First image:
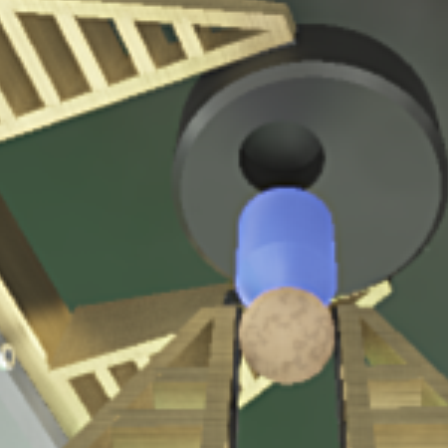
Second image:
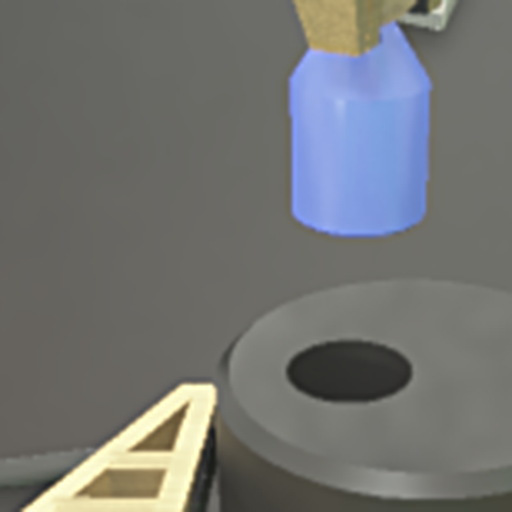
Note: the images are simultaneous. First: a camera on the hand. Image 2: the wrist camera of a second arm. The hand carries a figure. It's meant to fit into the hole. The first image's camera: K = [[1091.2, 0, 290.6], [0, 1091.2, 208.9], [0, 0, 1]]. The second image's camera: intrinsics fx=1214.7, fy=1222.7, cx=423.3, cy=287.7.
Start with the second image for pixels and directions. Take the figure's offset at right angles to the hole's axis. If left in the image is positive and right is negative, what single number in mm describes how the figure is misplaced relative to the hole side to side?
-0.8 mm

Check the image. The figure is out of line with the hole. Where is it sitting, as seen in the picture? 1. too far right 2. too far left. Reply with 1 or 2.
1
